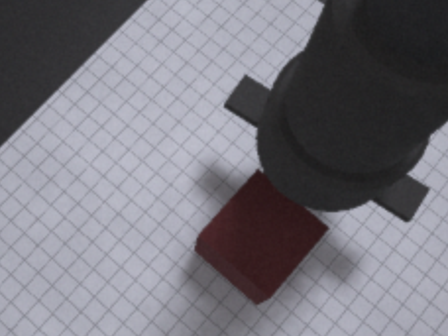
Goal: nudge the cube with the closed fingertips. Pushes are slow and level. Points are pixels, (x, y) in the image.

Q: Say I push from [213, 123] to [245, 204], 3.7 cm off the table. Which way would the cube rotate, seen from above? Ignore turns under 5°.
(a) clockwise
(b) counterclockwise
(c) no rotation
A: c
